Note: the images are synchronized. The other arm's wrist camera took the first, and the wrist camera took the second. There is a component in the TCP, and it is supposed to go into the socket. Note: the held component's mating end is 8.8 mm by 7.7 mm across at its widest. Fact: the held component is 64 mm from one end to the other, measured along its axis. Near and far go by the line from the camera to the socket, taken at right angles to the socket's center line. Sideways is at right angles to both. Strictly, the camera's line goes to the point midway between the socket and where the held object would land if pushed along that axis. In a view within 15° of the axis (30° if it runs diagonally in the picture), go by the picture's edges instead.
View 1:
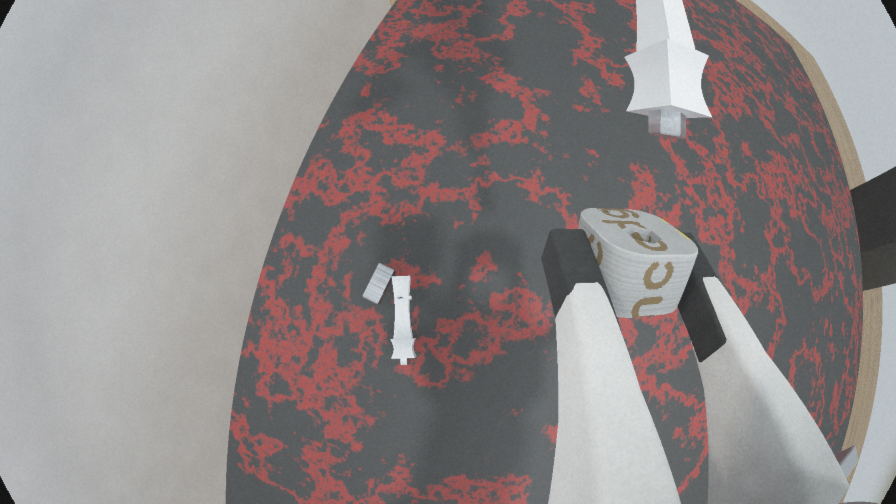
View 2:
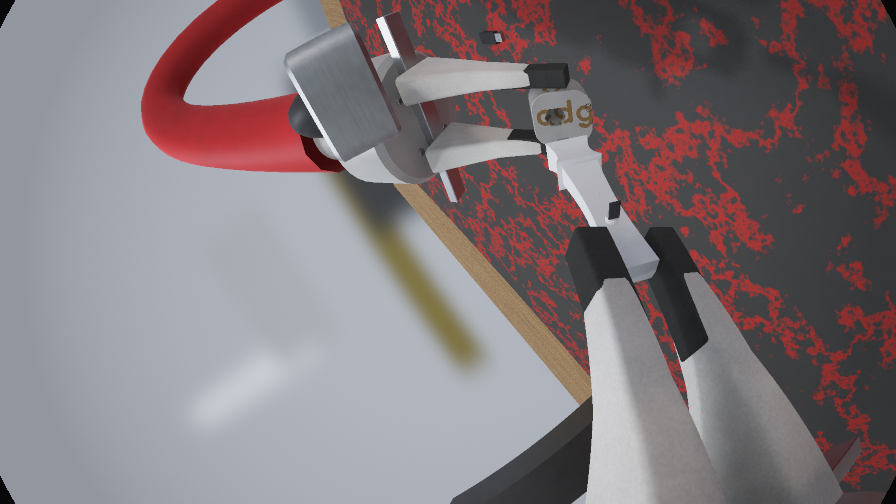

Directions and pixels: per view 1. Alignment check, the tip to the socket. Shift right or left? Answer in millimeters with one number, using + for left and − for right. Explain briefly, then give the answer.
Tip at (667, 136), socket at (642, 234)
Gap along the axis ≈ 23.3 mm
Pushed straight in, it lands at (647, 234)
Its miss has a component of 5.2 px right
Scale that way ≈ 4.03 px/mm
Offset = 5.2 / 4.03 = 1.3 mm
So: 1.3

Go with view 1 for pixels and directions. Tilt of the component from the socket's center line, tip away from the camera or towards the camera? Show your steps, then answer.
If it were straight, the component would be seen about 88° from end-on
It's seen about 95° from end-on
Its tail end leans 95 - 88 = 7° away from the camera, so its tip points towards the camera
So: towards

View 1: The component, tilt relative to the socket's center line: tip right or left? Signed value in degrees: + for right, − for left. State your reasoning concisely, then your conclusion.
Tip at (667, 136)
30 mm back along its center line: (659, 10)
If it were straight, that would be at (673, 5)
The difference has a component of 14.0 px left
At about 4.36 px/mm, that's 14.0 / 4.36 = 3.2 mm
Its tail end leans asin(3.2 / 30) = 6° that way, so its tip points right
So: 6
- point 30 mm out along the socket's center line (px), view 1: (665, 104)
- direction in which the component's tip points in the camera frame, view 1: [0.01, 0.95, 0.31]
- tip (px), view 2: (563, 146)
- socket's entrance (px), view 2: (555, 117)
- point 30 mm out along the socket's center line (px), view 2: (566, 151)
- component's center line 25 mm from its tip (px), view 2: (586, 182)
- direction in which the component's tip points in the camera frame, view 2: [-0.02, -0.74, 0.68]
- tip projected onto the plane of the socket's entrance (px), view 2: (555, 120)
